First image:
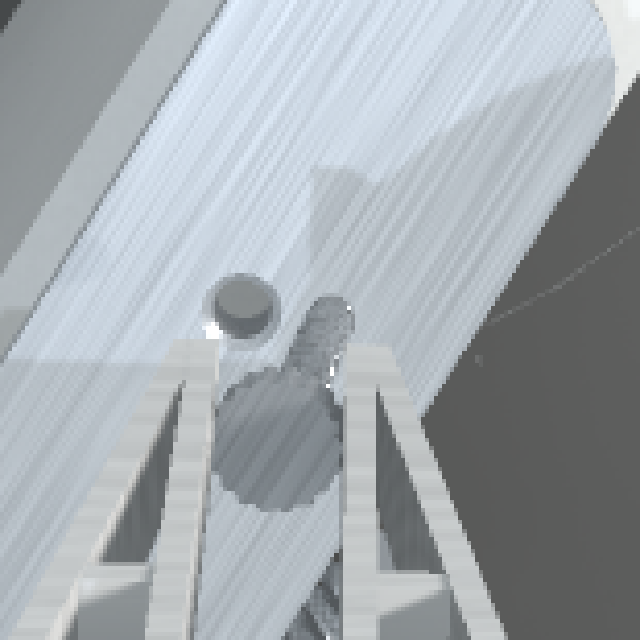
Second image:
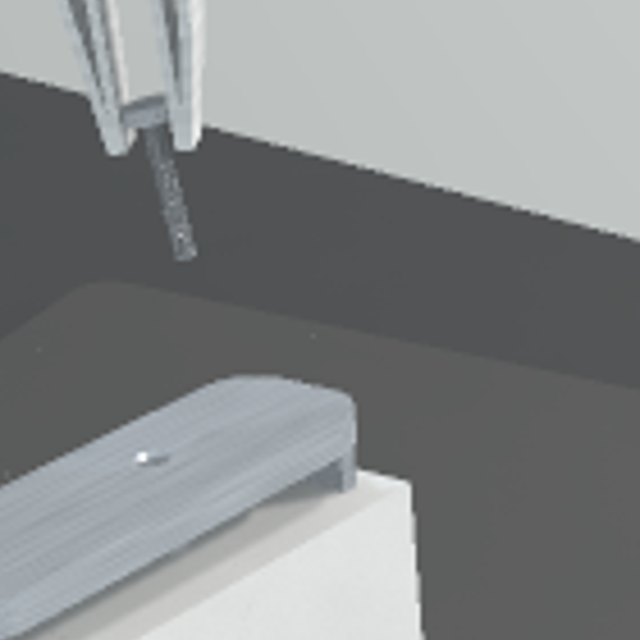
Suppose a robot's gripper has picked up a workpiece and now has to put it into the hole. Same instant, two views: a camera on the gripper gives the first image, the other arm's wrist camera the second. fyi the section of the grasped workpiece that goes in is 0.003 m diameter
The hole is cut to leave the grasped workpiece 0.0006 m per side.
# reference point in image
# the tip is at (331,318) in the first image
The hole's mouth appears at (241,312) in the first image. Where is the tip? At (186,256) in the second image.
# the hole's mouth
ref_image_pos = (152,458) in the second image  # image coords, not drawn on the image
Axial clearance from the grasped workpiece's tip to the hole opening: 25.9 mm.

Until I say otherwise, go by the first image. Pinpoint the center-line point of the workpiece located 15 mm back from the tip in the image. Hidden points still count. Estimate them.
(292,405)
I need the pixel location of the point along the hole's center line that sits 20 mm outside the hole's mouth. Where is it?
(228,411)
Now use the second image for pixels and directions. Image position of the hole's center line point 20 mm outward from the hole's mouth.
(133,320)
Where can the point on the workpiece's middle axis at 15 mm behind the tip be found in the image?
(158,148)
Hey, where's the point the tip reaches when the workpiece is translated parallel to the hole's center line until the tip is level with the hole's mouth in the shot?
(208,435)
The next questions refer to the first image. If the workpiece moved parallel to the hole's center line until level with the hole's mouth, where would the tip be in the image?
(334,202)
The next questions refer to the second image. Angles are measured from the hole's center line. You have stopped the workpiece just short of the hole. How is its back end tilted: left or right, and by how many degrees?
Left, 7.6°
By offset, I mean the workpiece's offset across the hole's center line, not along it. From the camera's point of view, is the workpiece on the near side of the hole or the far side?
The far side.
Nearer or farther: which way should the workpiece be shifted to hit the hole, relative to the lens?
Nearer
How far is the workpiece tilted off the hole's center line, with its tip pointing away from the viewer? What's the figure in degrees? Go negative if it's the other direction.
-1.3
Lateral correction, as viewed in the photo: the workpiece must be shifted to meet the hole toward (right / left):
Left
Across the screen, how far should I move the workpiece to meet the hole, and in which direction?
8.1 mm to the left
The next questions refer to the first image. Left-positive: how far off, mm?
-5.7 mm
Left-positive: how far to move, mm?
5.7 mm
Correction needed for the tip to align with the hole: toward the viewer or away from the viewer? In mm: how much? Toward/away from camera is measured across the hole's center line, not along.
8.2 mm away
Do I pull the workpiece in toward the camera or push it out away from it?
Push it out away from the camera, 8.2 mm.
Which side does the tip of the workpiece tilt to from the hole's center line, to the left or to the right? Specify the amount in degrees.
7.6° right
